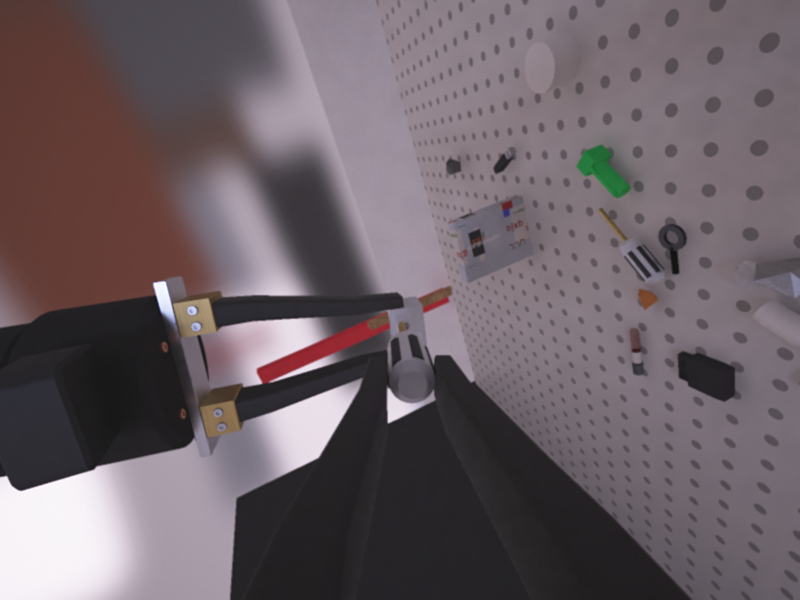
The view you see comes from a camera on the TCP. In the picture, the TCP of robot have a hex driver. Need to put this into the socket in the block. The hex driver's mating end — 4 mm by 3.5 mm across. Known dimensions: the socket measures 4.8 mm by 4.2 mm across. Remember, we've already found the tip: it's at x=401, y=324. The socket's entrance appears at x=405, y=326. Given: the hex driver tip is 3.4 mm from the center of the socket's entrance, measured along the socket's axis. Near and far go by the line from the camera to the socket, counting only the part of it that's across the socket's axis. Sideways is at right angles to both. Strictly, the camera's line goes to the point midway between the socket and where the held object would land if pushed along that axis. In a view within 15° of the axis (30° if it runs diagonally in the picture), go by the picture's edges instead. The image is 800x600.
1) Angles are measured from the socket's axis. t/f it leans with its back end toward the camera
true
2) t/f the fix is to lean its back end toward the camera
false
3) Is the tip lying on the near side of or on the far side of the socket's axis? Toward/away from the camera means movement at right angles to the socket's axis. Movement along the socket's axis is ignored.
near side
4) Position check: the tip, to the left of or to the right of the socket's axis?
left
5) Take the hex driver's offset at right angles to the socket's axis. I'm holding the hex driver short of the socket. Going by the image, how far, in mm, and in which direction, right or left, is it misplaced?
1.8 mm, left
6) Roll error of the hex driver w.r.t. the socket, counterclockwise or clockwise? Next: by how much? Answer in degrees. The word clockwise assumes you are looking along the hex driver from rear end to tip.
Unclear from this view: probably between 15 degrees clockwise and 18 degrees counterclockwise. I'd look again from closer, or from another side.
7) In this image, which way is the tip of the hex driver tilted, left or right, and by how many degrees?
Right, 2 degrees
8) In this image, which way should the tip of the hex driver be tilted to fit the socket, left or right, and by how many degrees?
Left, 2 degrees
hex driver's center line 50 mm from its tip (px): x=407, y=356
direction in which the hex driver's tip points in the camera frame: [-0.03, -0.20, 0.98]
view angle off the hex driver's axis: 15 degrees
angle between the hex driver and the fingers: 0 degrees
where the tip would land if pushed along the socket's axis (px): x=400, y=323
